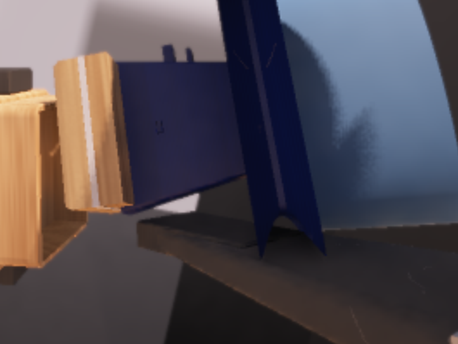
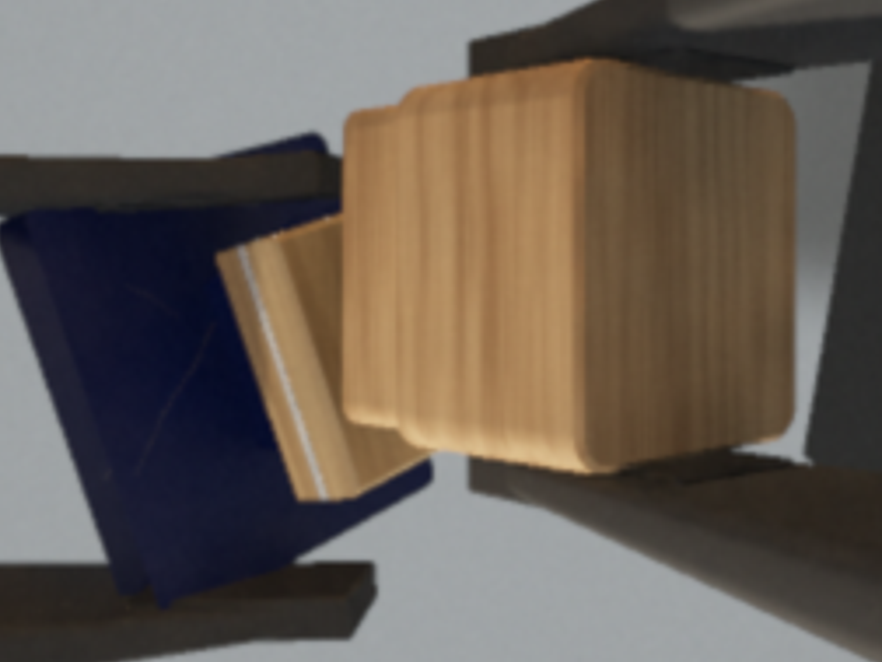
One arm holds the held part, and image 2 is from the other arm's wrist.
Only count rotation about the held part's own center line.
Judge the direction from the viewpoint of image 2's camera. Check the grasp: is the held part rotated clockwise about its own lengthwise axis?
No
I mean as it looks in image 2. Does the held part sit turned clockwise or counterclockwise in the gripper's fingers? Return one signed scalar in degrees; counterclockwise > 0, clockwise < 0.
12
